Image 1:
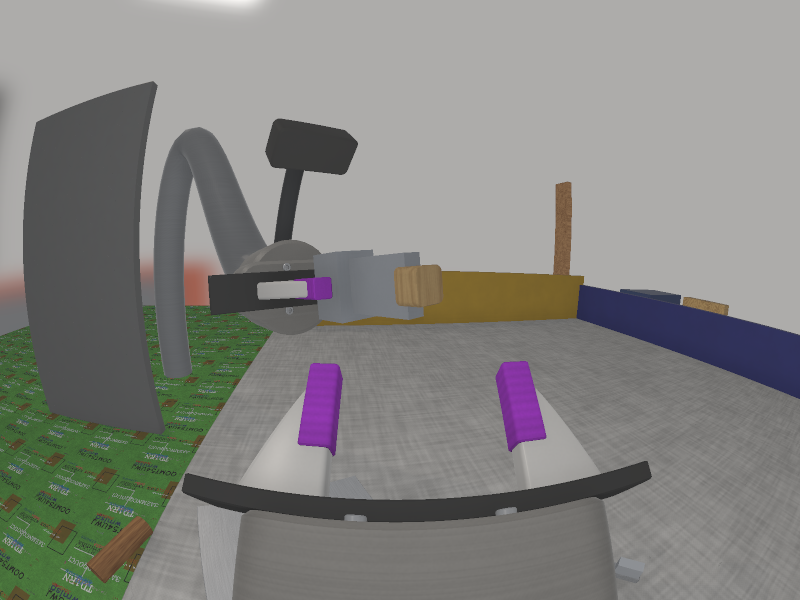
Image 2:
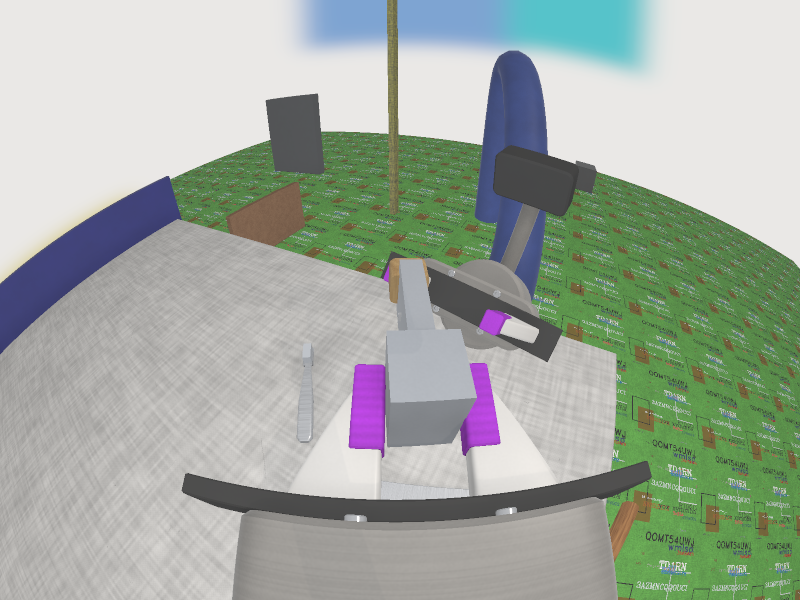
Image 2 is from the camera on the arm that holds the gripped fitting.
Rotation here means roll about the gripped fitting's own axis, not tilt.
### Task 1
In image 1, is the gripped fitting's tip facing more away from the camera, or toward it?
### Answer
Toward
